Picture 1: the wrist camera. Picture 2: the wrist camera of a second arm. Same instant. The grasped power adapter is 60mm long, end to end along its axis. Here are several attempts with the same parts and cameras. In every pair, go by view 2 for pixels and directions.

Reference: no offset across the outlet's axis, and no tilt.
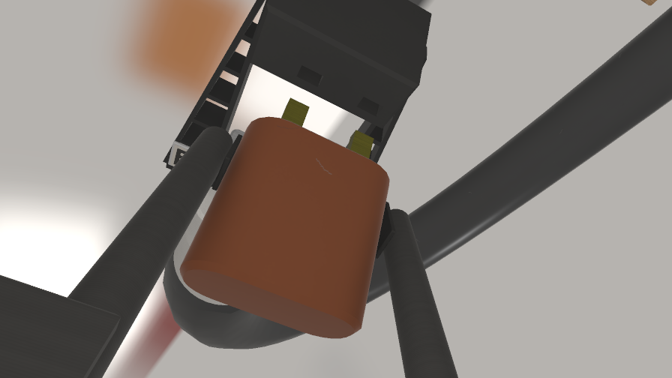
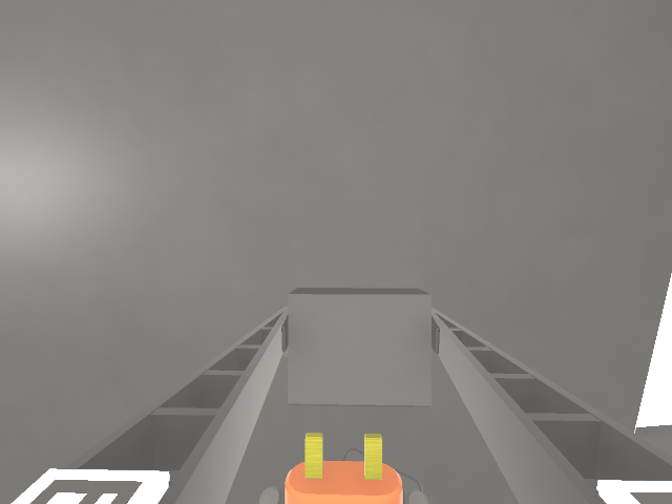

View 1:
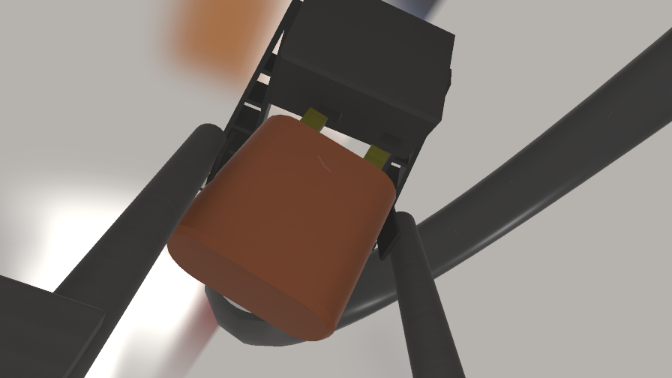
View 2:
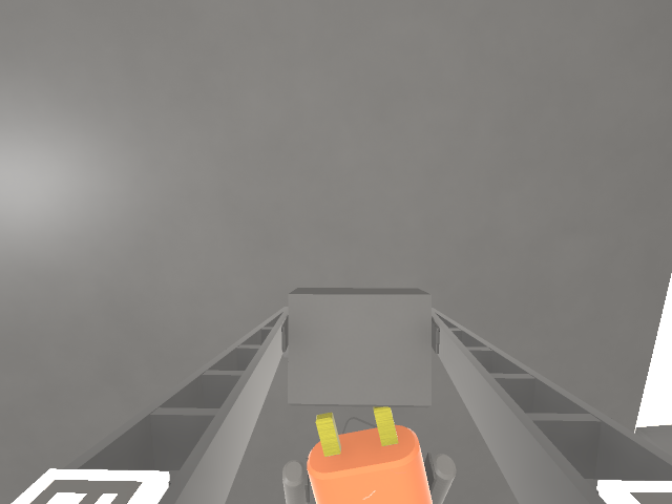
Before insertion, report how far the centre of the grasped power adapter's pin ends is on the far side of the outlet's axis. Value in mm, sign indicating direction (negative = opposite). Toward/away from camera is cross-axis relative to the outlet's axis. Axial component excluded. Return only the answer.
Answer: 0.3
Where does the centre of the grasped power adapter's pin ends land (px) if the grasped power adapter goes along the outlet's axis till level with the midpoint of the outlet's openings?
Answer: x=352, y=398
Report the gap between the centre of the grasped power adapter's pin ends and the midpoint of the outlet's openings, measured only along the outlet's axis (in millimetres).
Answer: 4.4 mm

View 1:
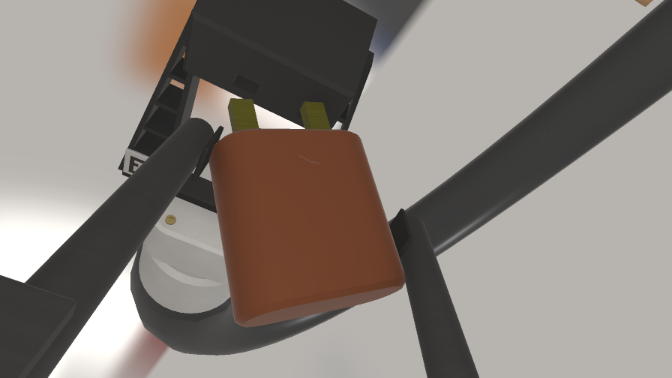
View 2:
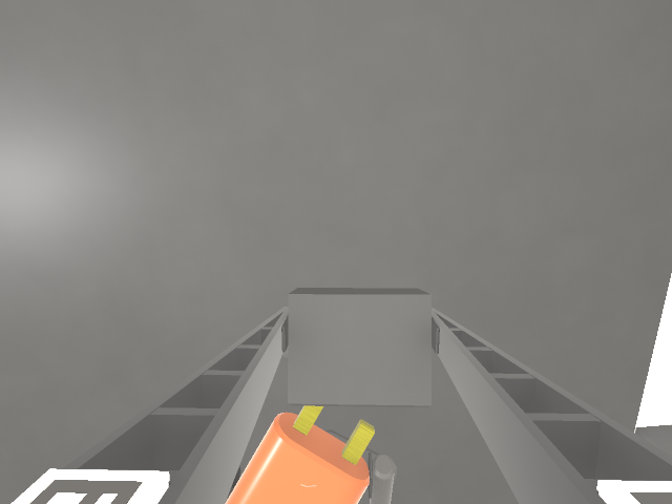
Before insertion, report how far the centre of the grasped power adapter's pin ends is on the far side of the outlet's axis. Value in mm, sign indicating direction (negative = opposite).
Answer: 6.3
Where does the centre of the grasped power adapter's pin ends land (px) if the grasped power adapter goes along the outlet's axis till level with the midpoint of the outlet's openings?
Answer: x=343, y=392
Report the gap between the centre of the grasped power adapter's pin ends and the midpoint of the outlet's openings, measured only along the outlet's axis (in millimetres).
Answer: 7.0 mm

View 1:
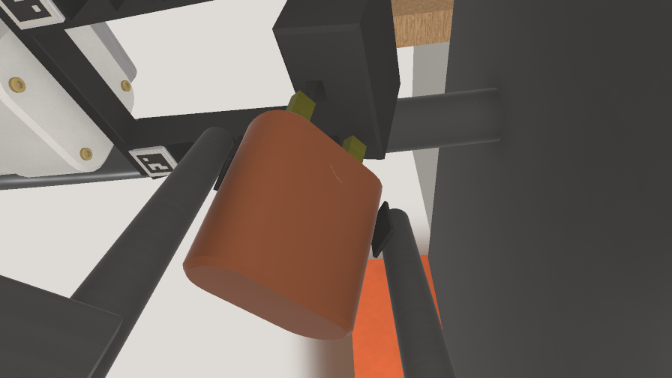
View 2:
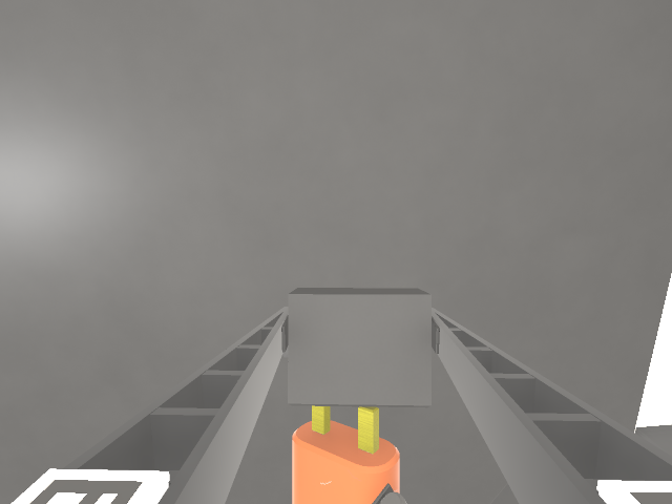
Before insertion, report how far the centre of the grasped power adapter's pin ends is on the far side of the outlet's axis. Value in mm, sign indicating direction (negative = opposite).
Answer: 2.0
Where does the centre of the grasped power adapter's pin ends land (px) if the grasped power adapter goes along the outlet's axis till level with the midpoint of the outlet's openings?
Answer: x=343, y=396
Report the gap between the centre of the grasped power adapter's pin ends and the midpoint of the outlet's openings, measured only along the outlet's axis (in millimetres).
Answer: 1.0 mm

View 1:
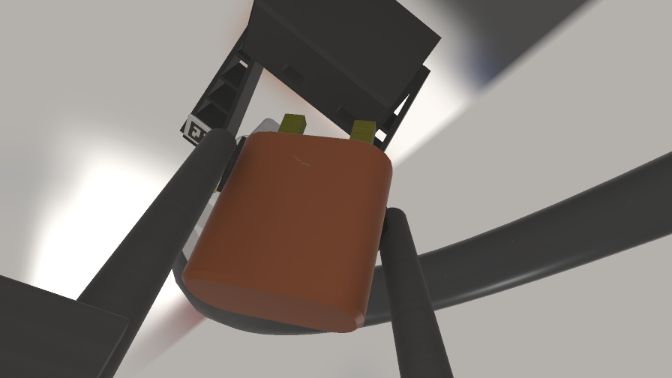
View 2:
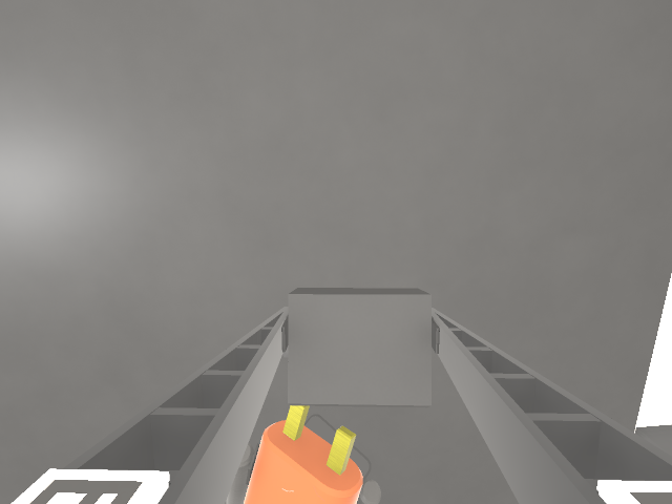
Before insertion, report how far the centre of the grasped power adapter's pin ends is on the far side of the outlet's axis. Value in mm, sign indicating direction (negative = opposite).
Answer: 3.6
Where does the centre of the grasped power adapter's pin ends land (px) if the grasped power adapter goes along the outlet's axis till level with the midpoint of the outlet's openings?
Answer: x=323, y=395
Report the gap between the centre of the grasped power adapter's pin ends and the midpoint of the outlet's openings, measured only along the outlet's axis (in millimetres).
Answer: 7.7 mm

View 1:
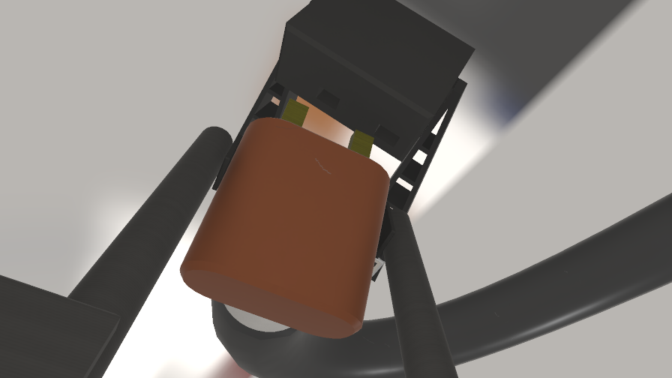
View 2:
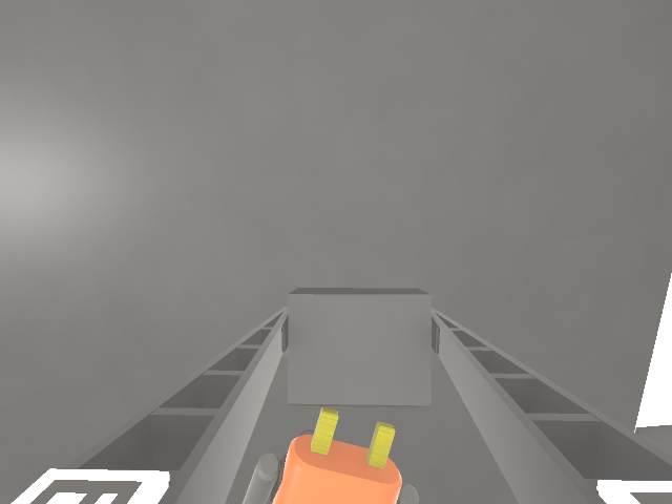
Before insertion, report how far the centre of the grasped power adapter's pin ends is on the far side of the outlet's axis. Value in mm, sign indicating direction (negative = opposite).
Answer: -0.5
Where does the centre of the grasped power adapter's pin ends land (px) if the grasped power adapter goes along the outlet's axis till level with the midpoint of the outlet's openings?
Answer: x=358, y=399
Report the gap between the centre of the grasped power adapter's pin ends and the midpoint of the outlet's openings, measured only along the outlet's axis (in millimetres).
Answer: 6.8 mm
